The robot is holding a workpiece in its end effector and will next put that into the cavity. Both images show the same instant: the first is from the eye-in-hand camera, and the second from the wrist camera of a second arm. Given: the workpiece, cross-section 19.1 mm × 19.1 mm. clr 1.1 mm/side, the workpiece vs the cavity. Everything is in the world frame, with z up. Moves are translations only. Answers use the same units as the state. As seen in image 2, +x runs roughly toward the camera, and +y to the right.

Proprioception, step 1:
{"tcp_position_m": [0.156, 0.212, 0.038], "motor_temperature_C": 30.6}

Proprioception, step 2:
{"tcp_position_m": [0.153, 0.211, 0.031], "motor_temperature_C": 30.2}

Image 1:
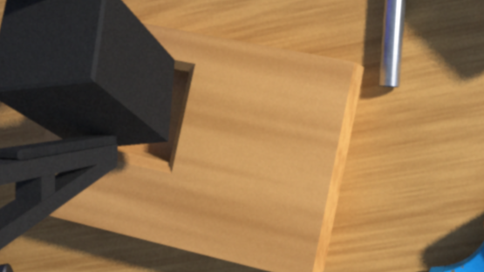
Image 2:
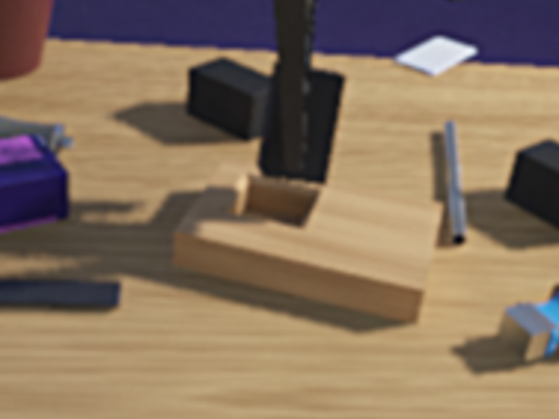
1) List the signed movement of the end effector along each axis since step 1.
[-0.003, -0.001, -0.007]
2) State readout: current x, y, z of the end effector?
[0.153, 0.211, 0.031]
